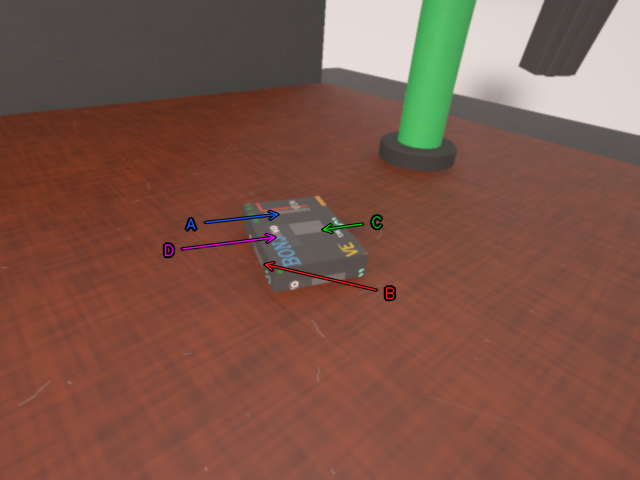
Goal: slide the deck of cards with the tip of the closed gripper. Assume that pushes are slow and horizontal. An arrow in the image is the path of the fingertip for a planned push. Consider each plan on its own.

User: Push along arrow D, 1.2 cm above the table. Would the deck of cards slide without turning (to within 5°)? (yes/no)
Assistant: yes

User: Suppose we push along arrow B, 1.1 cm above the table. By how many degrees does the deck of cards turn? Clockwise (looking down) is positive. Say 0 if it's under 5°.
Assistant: 25

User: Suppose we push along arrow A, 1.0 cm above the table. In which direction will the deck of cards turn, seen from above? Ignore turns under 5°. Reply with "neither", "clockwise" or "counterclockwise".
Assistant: clockwise
